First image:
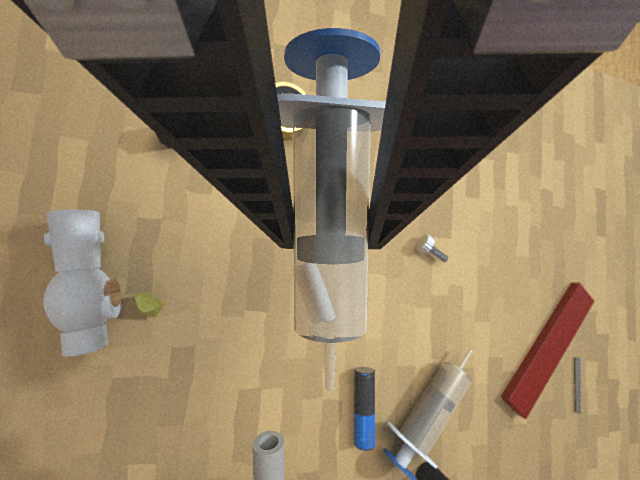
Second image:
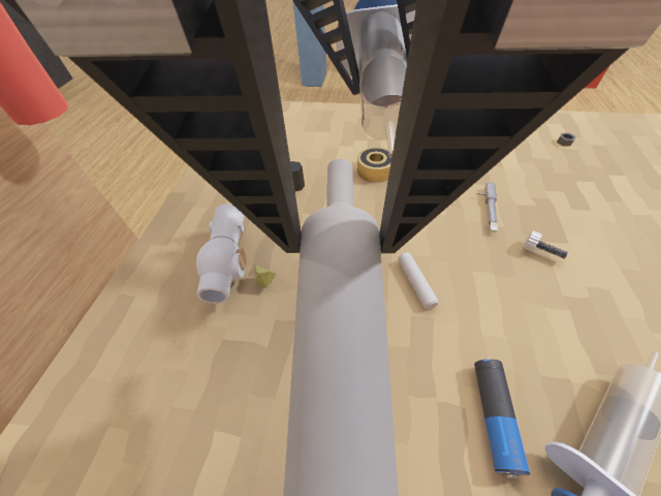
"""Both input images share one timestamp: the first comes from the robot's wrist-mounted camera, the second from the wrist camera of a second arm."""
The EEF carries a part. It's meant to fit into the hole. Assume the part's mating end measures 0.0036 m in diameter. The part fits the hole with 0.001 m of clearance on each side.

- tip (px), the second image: (392, 155)
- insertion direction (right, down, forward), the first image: [0.00, 0.99, 0.11]
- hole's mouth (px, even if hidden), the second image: (340, 168)
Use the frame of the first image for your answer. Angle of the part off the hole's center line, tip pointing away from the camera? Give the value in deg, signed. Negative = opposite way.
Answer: 0
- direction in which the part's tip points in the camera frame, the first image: [0.00, 0.99, 0.11]
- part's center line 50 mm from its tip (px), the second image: (383, 72)
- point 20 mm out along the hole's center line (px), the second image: (339, 127)
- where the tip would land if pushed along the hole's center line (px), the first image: (329, 417)
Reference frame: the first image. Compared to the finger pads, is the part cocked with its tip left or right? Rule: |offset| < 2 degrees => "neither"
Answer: neither
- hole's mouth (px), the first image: (268, 442)
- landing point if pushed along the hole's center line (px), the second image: (394, 175)
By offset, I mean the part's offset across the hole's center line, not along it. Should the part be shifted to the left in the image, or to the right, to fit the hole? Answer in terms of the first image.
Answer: It should be shifted to the left.
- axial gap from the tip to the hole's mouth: 9.7 mm
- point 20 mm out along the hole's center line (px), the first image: (267, 373)
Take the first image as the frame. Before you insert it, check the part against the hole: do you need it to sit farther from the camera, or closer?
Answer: Closer
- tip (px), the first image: (329, 388)
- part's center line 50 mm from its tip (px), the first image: (330, 225)
